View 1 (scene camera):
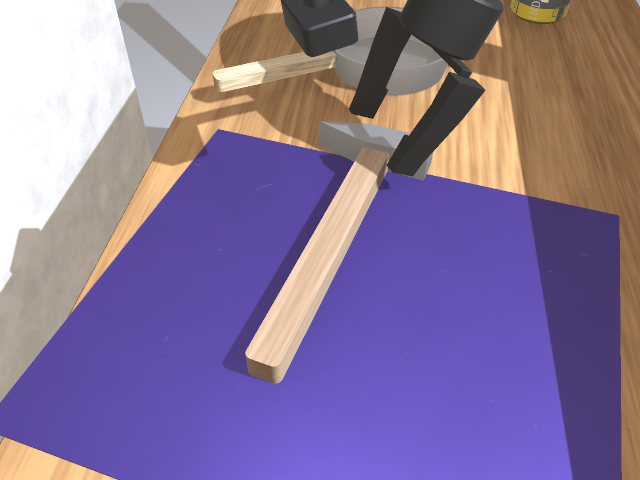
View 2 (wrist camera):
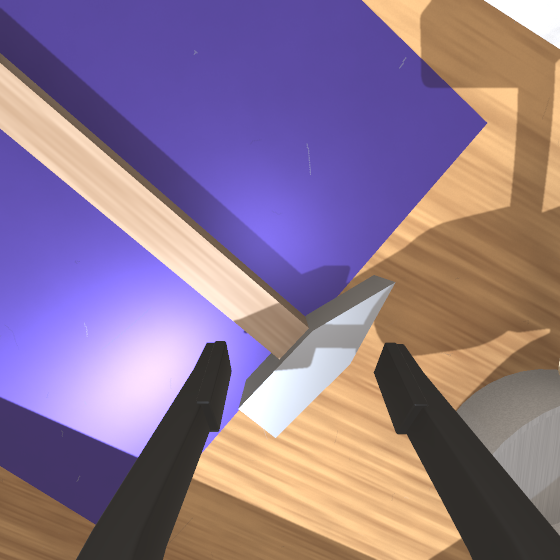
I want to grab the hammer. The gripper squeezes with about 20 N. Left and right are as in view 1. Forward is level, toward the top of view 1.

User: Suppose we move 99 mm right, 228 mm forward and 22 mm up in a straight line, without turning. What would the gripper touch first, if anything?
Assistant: The hammer
